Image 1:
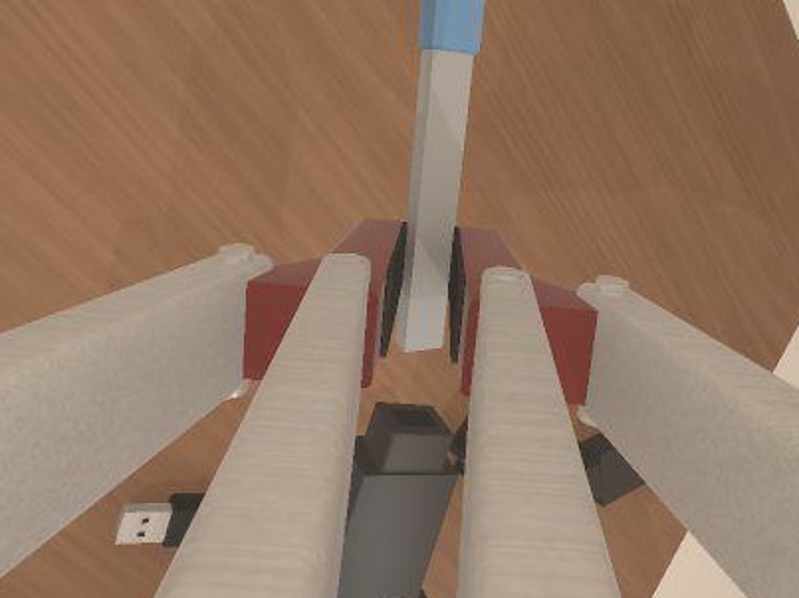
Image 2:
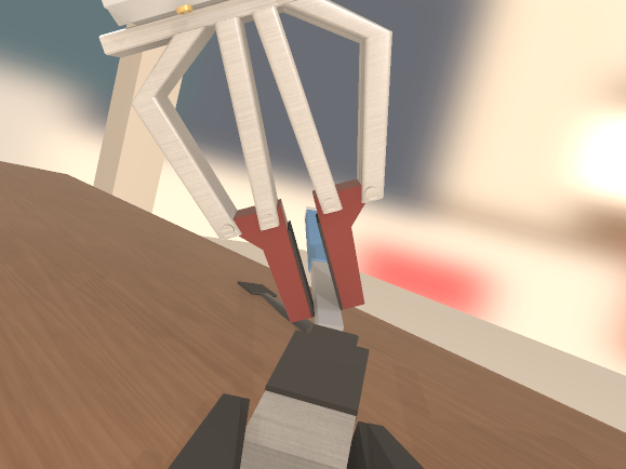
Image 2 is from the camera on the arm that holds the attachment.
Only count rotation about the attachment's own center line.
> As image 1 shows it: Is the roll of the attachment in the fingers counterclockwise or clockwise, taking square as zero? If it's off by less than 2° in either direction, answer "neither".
Clockwise
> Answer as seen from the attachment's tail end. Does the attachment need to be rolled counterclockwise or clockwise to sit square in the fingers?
Clockwise
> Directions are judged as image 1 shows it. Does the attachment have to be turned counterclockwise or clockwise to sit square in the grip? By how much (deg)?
Counterclockwise, 4.6°
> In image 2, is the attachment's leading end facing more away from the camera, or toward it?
Away
